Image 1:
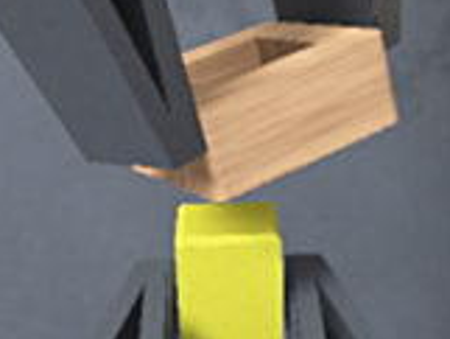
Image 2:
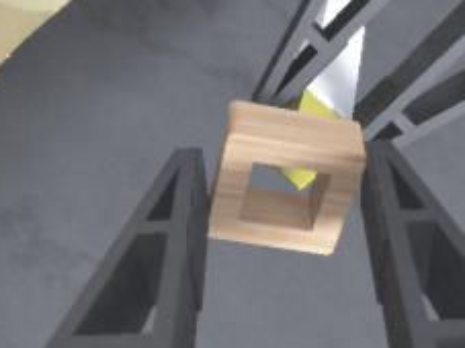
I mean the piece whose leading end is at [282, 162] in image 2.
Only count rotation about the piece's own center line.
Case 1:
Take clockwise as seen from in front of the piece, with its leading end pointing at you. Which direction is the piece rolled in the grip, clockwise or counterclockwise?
Counterclockwise
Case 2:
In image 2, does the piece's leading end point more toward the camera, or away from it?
Away
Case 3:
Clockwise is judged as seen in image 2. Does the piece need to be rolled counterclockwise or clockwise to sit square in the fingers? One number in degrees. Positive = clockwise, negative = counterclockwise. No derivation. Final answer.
-15
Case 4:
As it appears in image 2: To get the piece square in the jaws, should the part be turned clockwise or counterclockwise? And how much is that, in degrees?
Counterclockwise, 15°
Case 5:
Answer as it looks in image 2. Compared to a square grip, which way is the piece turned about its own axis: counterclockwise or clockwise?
Clockwise
